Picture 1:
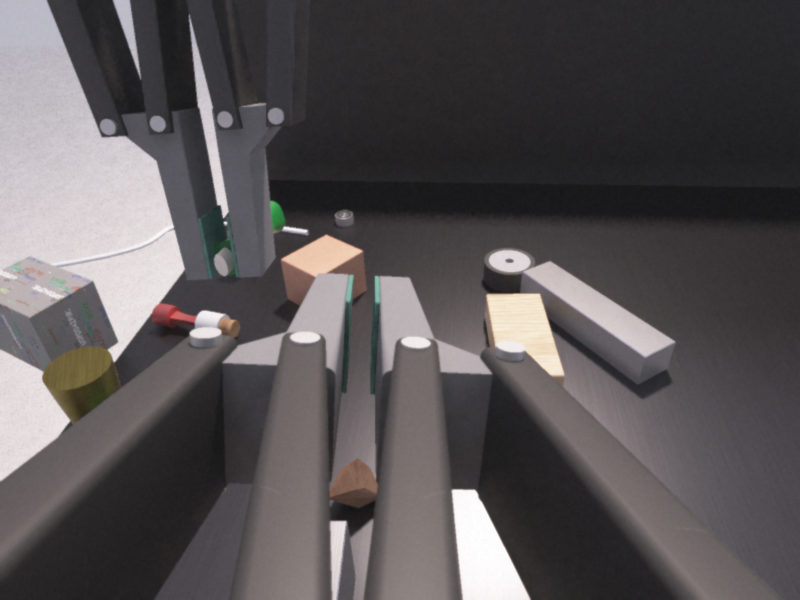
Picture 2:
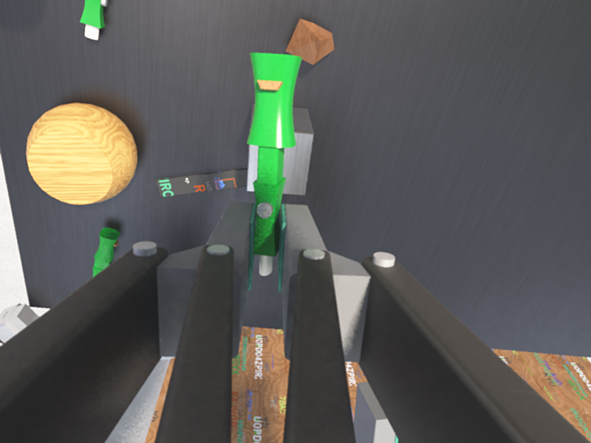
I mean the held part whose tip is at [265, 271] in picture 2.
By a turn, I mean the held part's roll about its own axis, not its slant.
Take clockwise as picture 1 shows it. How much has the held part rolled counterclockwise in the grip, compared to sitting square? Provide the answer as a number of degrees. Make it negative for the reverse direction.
11.5
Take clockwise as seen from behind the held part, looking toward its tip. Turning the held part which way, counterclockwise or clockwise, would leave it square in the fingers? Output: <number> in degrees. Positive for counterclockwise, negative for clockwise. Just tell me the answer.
11.5
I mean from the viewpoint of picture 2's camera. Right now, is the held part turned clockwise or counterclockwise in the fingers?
clockwise
